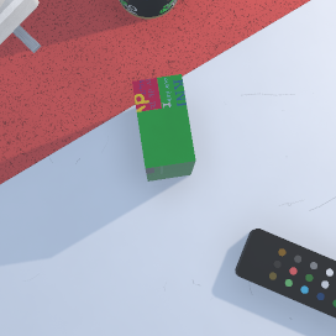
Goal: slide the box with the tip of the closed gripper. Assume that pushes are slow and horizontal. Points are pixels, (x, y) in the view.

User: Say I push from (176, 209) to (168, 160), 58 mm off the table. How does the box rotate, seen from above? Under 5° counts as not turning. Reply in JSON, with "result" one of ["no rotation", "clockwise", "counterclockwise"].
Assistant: {"result": "no rotation"}
